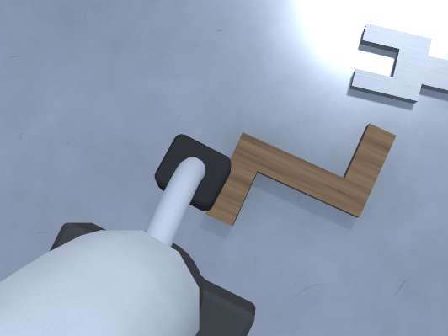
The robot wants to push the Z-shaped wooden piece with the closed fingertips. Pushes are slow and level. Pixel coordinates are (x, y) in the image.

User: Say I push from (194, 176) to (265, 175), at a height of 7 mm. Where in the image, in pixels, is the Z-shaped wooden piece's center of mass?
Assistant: (300, 175)

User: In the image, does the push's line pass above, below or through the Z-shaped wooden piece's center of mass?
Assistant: Through it

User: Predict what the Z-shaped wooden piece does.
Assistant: It slides along with almost no turn.
